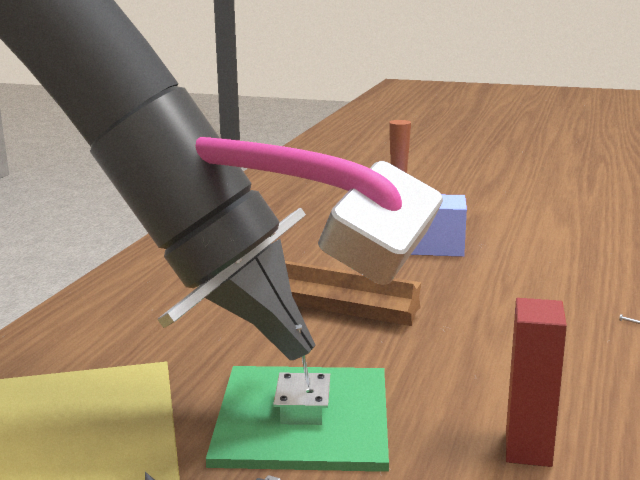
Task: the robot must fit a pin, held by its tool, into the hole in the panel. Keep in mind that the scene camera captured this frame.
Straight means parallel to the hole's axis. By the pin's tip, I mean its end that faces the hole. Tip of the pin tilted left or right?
Right
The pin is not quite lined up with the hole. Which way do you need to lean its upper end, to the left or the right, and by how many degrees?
To the right, 8°
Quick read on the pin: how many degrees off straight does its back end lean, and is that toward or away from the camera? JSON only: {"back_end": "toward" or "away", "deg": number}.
{"back_end": "toward", "deg": 5}
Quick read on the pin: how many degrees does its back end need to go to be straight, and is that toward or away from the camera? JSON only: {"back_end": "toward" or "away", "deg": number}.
{"back_end": "away", "deg": 5}
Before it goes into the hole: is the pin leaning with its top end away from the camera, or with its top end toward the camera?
toward
